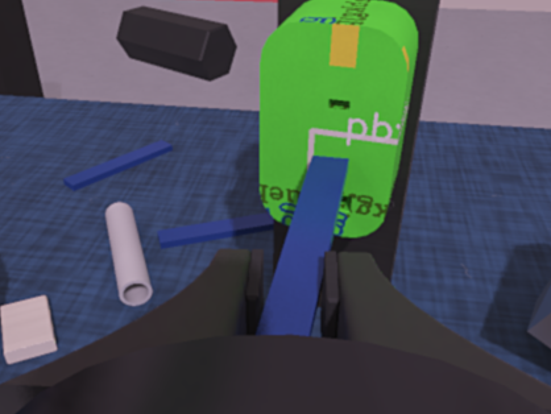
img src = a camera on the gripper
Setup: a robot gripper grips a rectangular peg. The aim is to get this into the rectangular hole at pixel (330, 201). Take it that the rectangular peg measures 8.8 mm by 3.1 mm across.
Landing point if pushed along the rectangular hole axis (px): (332, 157)
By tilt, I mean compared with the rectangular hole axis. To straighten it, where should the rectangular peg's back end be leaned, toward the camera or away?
It should be leaned toward the camera.
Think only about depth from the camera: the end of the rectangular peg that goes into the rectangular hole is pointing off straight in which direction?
Toward the camera
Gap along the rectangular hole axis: 3.0 mm
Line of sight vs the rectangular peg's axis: 33.9°
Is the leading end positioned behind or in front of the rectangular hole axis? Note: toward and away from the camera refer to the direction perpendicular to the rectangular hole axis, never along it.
In front
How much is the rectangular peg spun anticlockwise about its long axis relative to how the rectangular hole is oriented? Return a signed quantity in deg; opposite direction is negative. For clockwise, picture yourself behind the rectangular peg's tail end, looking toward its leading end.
+1.1
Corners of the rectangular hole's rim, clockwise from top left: (312, 191), (350, 197), (349, 211), (311, 205)
